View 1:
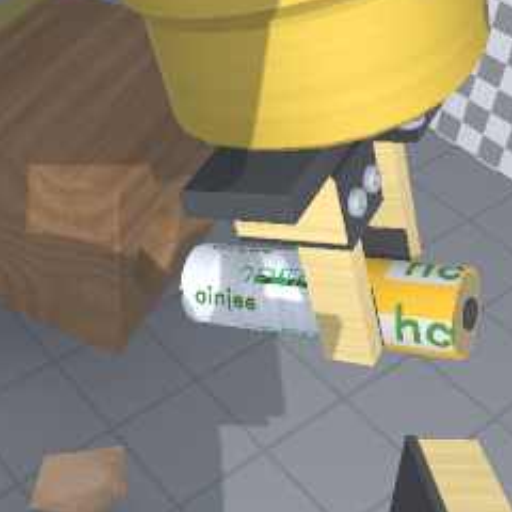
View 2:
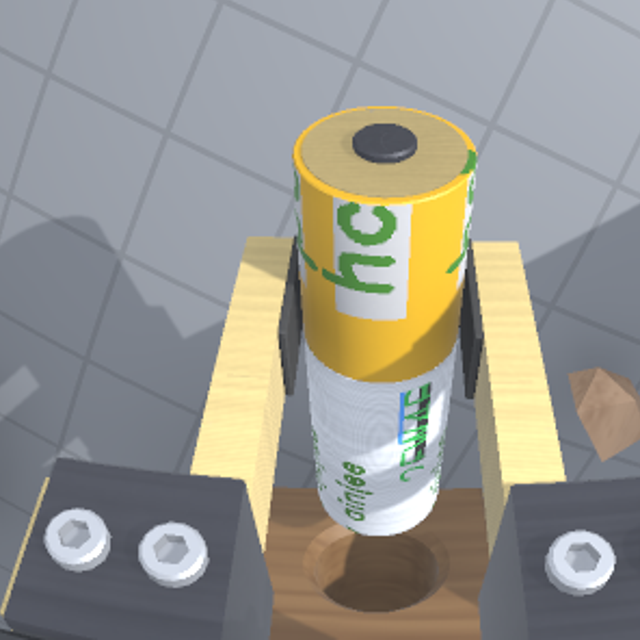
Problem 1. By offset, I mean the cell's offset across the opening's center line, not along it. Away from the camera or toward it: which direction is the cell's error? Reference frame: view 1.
Away from the camera.
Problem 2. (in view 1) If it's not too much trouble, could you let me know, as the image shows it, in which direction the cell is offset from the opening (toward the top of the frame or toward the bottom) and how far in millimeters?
Toward the bottom of the frame, 4.2 mm
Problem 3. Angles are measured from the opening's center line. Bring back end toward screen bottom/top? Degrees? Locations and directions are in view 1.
Toward screen bottom, 12°
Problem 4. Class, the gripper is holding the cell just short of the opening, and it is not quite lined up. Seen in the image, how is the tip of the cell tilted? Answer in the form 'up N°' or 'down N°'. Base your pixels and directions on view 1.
down 12°
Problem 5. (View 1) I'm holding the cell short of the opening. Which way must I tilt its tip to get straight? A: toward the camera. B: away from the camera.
A
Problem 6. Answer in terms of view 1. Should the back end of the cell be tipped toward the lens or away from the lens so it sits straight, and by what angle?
Away from the lens, 16°
